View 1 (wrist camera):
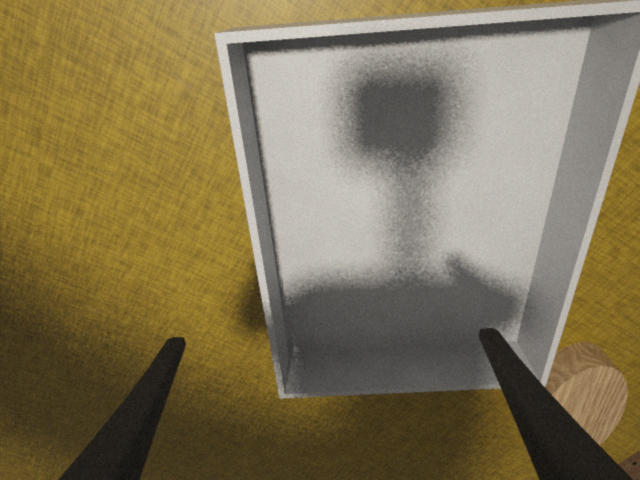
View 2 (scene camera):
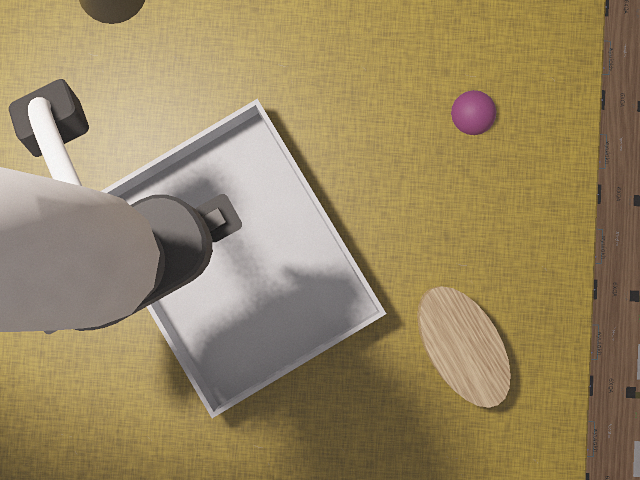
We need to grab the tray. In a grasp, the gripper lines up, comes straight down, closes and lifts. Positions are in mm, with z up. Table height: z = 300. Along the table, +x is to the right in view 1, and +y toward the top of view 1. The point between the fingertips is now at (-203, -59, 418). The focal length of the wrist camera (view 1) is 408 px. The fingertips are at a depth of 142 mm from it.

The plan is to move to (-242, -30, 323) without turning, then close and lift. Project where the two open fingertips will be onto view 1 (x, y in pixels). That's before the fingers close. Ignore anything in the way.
(151, 165) and (350, 157)

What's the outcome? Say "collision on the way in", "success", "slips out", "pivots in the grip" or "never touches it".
success

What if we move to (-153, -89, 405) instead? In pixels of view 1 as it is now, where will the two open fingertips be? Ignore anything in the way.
(326, 371) and (576, 365)

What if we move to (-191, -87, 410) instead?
(232, 378) and (489, 371)

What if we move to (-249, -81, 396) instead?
(99, 340) and (341, 334)

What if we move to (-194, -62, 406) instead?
(218, 323) and (491, 315)
